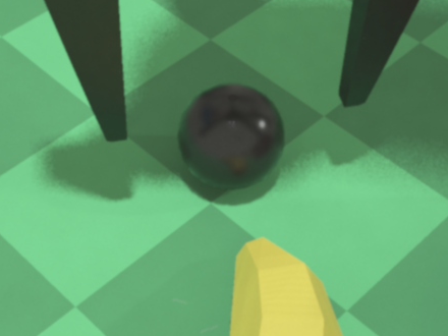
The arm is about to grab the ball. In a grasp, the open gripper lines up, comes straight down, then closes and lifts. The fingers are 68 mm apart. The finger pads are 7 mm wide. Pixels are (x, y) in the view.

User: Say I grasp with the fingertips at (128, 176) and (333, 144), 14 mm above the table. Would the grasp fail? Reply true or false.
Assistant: false
